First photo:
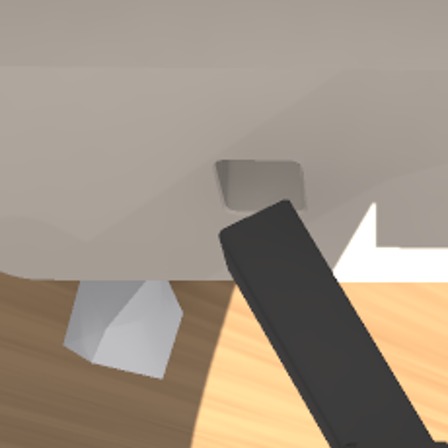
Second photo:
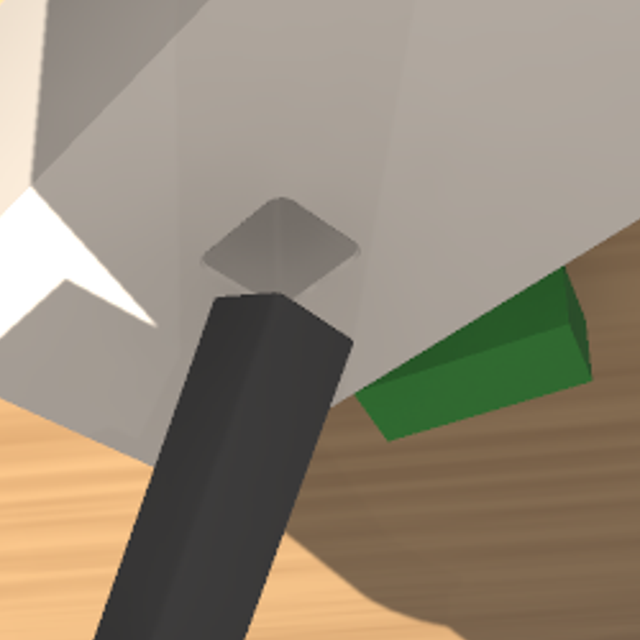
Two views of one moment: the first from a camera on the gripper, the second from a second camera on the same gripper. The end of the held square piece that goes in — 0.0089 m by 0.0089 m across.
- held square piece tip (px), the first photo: (257, 235)
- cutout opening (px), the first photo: (261, 188)
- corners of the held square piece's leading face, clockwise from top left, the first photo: (216, 230), (289, 196), (295, 240), (228, 272)
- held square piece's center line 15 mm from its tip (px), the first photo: (320, 342)
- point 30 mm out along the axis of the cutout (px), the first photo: (252, 431)
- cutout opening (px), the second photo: (279, 257)
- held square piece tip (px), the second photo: (283, 319)
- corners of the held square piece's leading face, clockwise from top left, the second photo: (210, 296), (279, 290), (358, 342), (287, 344)
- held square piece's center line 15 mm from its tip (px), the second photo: (218, 499)
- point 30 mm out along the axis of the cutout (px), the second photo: (289, 592)
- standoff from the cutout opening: 6.1 mm
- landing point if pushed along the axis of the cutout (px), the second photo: (282, 255)
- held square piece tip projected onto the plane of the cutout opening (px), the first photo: (259, 188)
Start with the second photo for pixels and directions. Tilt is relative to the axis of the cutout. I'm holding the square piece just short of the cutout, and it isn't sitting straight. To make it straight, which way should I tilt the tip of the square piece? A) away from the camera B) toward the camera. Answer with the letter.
A
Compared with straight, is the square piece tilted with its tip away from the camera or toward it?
It's tilted with its tip toward the camera.
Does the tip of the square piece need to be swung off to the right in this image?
No.
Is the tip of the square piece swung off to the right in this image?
Yes.
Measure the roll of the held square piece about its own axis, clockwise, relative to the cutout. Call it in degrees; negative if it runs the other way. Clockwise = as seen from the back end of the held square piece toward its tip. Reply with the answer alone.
0
